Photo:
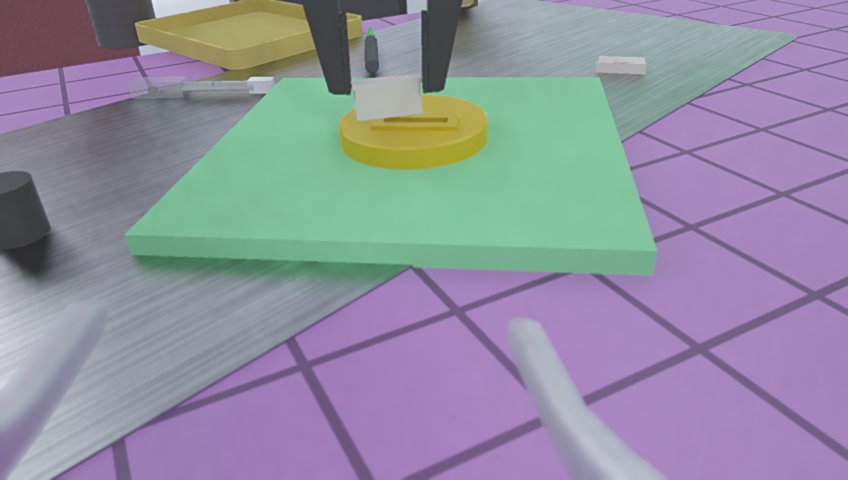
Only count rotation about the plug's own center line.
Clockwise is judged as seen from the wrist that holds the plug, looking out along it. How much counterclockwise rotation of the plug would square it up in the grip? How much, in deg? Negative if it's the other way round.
-10
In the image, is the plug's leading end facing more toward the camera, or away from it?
away
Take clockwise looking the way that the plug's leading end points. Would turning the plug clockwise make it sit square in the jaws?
yes
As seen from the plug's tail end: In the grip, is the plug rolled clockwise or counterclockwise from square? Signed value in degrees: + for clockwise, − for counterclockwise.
-10
